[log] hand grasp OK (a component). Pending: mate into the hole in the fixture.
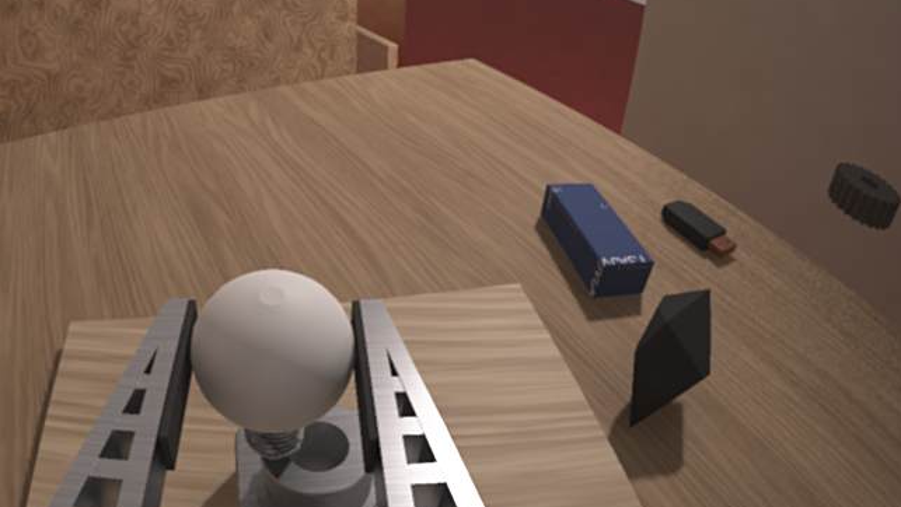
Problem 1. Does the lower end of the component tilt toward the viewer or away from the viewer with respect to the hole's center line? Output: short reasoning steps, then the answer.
Lower end at [274, 434]
30 mm back along its center line: [272, 342]
If it were straight, that would be at [264, 329]
The difference has a component of 12.7 px toward the viewer
At about 4.27 px/mm, that's 12.7 / 4.27 = 3.0 mm
Its upper end leans asin(3.0 / 30) = 6° that way, so its lower end points away from the viewer
=> away
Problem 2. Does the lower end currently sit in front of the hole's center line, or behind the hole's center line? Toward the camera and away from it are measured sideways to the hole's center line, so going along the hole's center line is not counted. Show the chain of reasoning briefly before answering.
Lower end at [274, 434], hole at [318, 445]
Gap along the axis ≈ 1.7 mm
Pushed straight in, it lands at [274, 439]
Its miss has a component of 8.1 px away from the viewer
Scale that way ≈ 3.98 px/mm
Offset = 8.1 / 3.98 = 2.0 mm
=> behind
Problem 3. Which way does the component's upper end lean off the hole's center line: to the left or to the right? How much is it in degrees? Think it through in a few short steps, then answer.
Lower end at [274, 434]
30 mm back along its center line: [272, 342]
If it were straight, that would be at [264, 329]
The difference has a component of 7.8 px to the right
At about 6.11 px/mm, that's 7.8 / 6.11 = 1.3 mm
Its upper end leans asin(1.3 / 30) = 2° that way, so its lower end points to the left
=> right, 2 degrees
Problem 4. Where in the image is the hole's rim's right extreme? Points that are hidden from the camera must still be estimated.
[349, 444]
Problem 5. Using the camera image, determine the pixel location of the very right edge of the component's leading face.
[302, 434]
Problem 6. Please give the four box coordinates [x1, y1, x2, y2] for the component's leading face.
[245, 411, 302, 459]
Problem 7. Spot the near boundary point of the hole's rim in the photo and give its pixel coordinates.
[320, 472]
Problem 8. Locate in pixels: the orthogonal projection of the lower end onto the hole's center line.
[318, 441]
